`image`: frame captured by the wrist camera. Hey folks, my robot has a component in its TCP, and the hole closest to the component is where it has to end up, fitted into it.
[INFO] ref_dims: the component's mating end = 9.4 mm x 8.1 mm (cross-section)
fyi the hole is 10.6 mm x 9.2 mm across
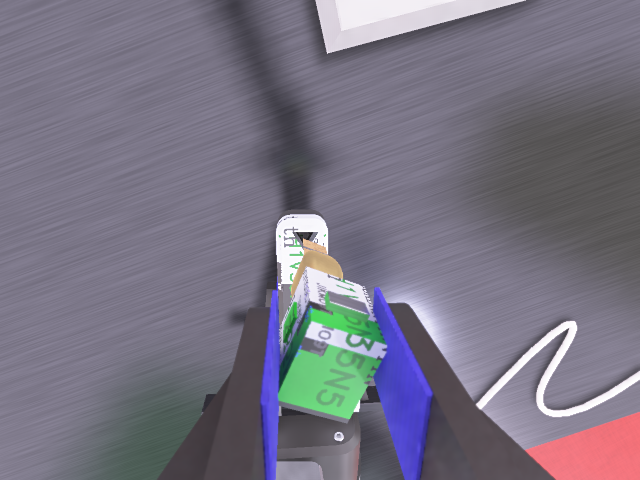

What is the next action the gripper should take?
Twist the component 22° counterclockwise, as seen from its back end. Move the component 1.9 mm left and 1.4 mm towards the camera. Then slide it straight in.
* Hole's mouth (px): x=305, y=239
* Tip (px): x=311, y=248
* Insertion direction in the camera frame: [-0.08, -0.33, 0.94]
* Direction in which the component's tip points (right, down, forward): [-0.08, -0.33, 0.94]
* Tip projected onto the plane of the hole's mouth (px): x=310, y=241
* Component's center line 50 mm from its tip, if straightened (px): x=322, y=320
